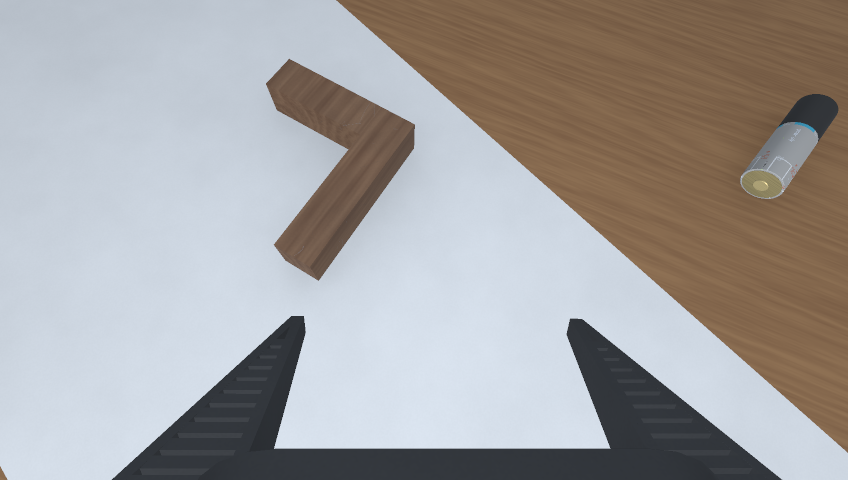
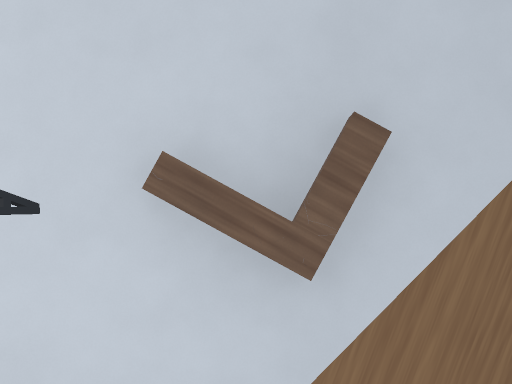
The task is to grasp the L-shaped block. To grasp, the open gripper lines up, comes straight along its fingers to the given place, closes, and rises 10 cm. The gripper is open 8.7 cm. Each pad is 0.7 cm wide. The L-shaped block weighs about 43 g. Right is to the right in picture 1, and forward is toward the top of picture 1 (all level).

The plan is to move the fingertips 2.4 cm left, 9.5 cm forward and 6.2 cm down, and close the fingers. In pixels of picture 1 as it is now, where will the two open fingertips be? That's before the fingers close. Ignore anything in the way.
(301, 168) and (464, 171)

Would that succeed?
Yes

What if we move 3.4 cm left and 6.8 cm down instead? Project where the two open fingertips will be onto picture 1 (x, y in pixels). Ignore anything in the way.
(260, 352) and (448, 354)

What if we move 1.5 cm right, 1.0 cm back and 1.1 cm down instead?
(352, 359) and (602, 360)

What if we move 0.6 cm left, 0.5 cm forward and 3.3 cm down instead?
(309, 329) and (526, 331)

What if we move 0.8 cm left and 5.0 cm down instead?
(309, 347) and (511, 348)

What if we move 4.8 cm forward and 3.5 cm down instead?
(332, 231) and (529, 234)

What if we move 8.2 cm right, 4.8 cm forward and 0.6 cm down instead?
(534, 204) and (755, 208)

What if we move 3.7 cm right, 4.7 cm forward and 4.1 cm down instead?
(415, 238) and (604, 241)
